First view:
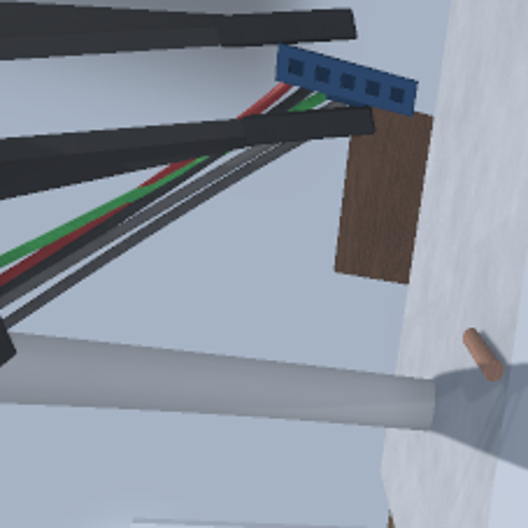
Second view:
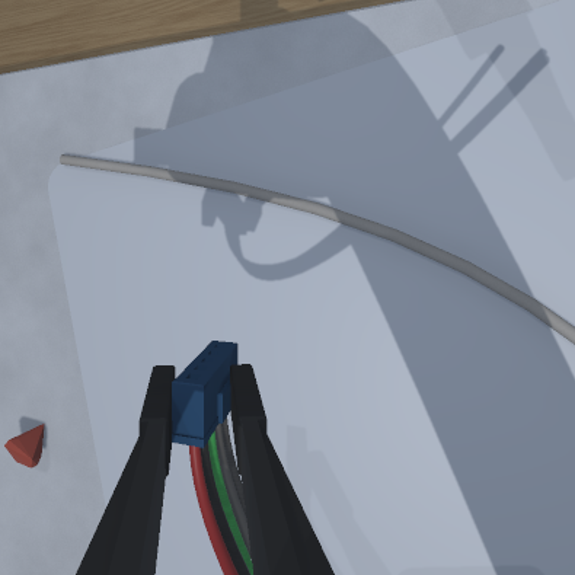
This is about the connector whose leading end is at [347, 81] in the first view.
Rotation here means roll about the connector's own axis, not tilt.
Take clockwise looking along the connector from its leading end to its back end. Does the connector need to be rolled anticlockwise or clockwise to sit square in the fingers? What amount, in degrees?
anticlockwise, 19 degrees
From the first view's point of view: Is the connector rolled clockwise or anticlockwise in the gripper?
clockwise
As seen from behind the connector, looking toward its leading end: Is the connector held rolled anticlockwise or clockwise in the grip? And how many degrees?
anticlockwise, 19 degrees
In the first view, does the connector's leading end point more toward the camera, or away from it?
toward
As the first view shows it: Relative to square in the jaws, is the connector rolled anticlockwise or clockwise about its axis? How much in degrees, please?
clockwise, 19 degrees
